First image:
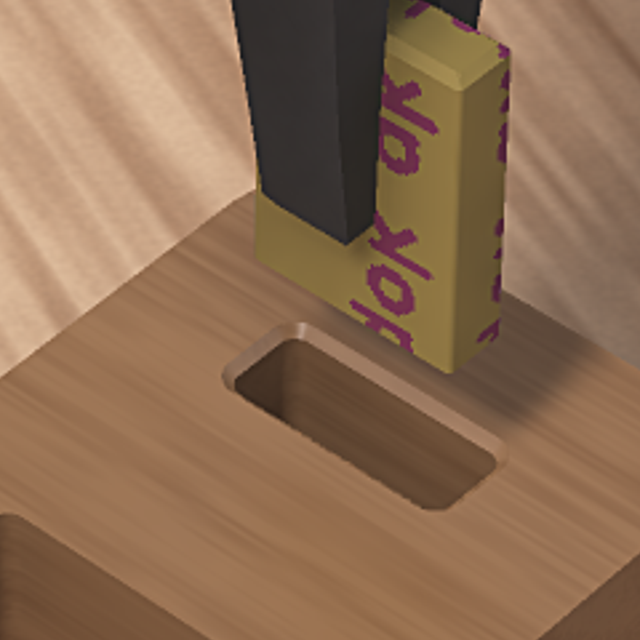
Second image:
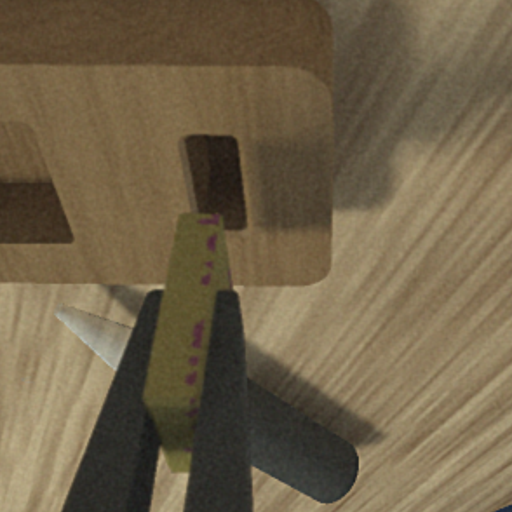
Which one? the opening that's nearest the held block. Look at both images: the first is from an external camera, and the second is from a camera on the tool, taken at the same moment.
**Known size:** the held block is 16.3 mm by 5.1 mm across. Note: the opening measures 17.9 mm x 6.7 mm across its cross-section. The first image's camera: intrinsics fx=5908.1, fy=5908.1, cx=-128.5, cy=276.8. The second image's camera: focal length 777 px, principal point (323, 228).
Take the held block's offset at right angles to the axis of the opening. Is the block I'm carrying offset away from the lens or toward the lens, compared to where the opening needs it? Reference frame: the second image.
It's offset away from the lens.
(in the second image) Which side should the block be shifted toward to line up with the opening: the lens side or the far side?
the lens side
